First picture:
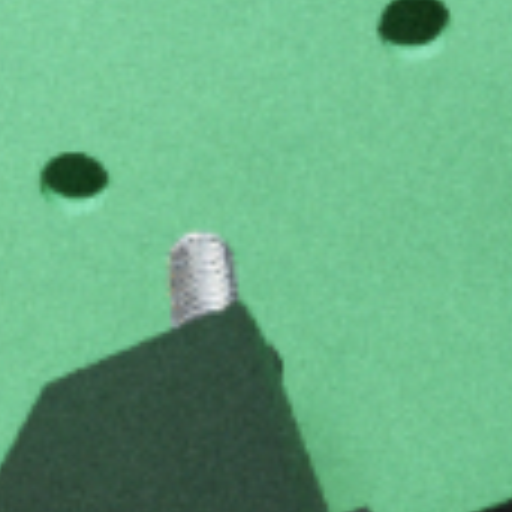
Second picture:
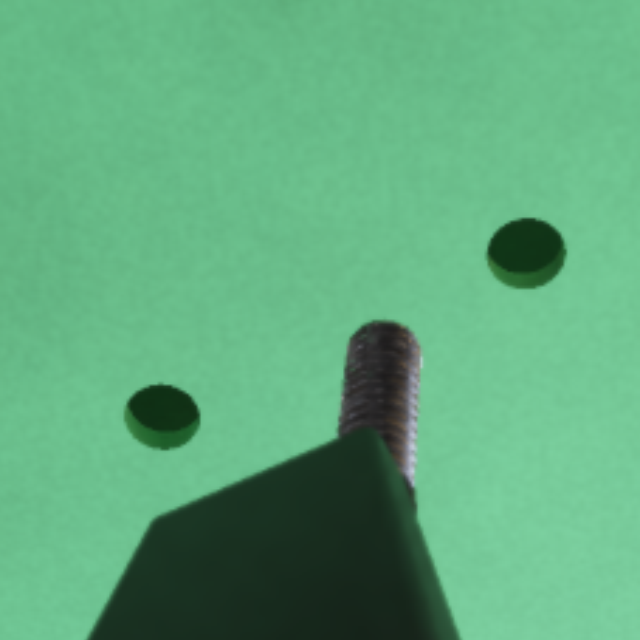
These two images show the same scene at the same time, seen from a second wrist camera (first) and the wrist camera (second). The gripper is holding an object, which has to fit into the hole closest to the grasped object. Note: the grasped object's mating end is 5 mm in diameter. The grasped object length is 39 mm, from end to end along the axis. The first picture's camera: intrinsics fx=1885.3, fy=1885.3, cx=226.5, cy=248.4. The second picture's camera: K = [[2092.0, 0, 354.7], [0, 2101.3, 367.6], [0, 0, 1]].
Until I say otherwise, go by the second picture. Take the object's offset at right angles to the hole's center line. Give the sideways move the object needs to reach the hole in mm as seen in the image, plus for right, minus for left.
+10.1 mm

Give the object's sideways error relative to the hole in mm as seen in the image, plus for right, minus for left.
-10.1 mm

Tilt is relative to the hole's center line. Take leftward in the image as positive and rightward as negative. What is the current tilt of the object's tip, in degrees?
-3°

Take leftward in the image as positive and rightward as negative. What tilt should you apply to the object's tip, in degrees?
3°
